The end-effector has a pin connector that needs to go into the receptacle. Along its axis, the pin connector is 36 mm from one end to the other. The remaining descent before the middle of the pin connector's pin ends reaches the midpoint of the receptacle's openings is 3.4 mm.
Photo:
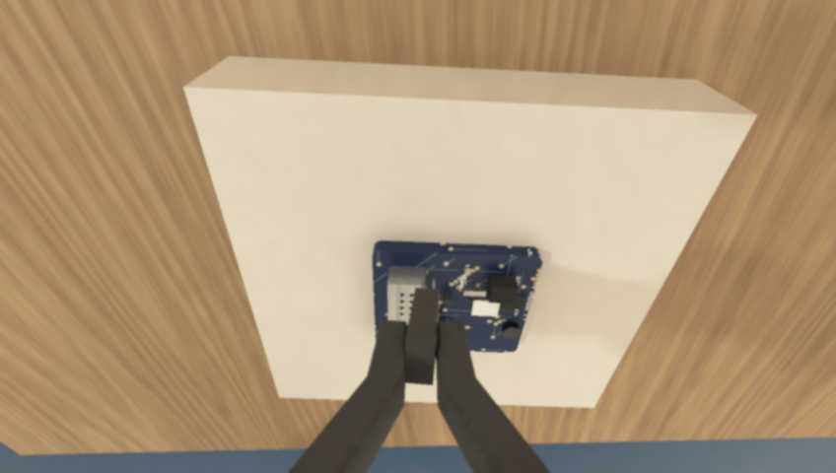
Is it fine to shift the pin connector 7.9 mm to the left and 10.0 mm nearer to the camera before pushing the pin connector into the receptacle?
No. That move goes the wrong way. Tilt the pin connector's back end 5° to the right and 14° further from the camera, pivoting on its tip. Move the pin connector 7.9 mm to the left and 10.0 mm further from the camera. Then slide it straight in.
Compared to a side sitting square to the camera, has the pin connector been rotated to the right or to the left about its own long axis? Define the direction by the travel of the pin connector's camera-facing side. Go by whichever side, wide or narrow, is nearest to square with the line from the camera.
left
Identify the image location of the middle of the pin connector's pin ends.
(428, 293)
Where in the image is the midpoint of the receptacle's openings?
(406, 305)
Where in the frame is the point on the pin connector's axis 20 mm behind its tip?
(424, 327)
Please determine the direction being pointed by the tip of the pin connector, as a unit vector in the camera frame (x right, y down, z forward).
[0.08, -0.39, 0.92]
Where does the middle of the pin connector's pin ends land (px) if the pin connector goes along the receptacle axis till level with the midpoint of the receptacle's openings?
(428, 286)
